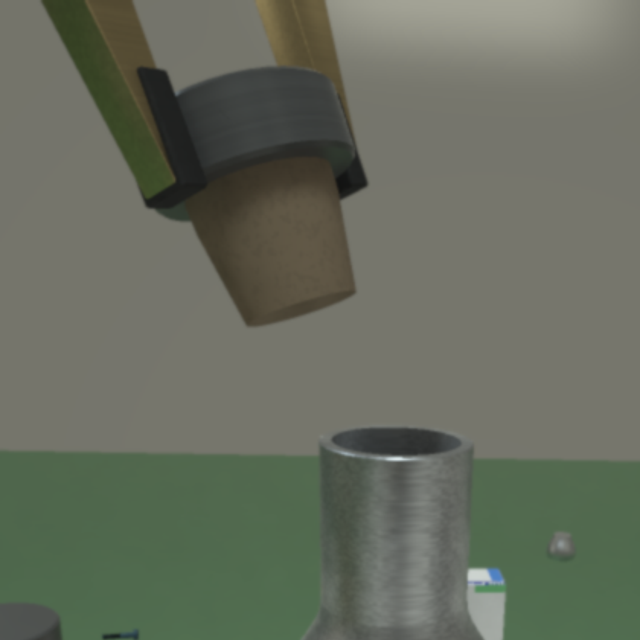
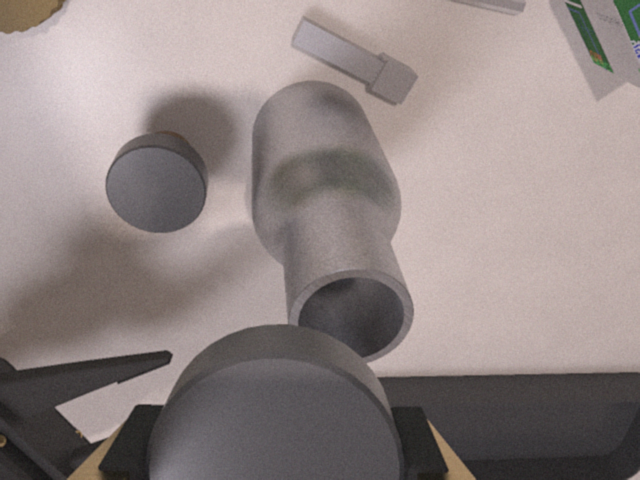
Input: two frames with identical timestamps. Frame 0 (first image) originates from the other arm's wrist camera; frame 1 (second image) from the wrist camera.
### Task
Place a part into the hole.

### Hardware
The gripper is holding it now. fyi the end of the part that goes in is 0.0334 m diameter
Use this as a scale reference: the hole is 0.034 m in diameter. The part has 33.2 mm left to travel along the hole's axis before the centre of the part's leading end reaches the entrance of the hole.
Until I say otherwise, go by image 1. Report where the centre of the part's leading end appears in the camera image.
(301, 309)
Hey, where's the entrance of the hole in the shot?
(397, 440)
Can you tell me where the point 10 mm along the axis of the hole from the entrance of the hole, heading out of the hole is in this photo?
(397, 402)
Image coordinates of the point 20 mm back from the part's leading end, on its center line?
(271, 222)
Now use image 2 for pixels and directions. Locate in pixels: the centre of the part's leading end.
(282, 373)
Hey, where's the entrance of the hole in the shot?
(351, 320)
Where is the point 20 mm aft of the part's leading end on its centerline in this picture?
(280, 411)
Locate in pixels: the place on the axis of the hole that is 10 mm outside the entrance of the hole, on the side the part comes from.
(356, 342)
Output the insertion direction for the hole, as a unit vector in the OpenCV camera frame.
[-0.08, -0.52, 0.85]
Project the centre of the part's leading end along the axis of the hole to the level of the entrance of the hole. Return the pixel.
(278, 294)
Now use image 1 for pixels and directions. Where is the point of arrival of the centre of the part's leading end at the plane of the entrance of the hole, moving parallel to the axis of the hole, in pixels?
(304, 448)
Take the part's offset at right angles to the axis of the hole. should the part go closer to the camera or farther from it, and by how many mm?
farther from the camera, 11.3 mm
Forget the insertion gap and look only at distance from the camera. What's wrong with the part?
Too close to the camera.
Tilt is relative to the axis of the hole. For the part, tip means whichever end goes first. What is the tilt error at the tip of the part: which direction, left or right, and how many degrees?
Right, 19°
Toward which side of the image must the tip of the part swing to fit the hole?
Left
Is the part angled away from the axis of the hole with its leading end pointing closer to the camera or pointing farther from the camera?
Closer
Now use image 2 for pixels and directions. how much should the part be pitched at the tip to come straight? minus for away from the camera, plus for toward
+22°
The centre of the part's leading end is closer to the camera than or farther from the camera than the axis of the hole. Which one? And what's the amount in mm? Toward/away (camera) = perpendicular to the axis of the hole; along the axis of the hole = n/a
14.5 mm closer
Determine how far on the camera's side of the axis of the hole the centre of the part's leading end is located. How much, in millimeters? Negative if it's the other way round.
14.5
